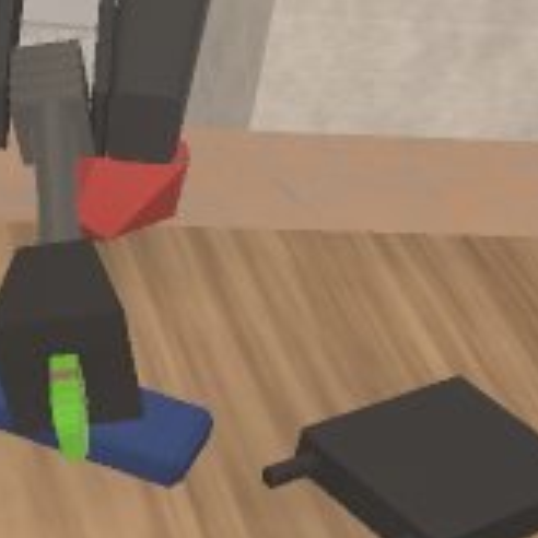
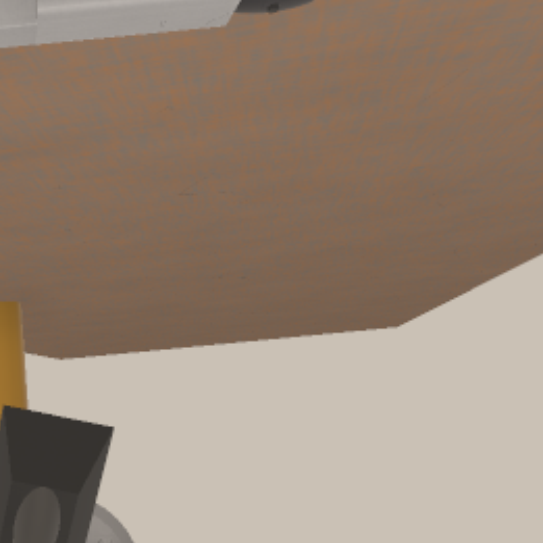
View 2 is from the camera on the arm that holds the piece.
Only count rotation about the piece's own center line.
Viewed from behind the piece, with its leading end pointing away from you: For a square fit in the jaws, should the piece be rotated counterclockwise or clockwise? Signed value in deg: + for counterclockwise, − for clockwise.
10

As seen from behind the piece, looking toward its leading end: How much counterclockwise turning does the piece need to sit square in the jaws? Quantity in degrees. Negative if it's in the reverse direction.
10

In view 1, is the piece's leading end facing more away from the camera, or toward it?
toward

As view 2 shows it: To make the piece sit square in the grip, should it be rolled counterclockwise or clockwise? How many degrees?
counterclockwise, 10°

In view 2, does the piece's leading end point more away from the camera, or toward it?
away
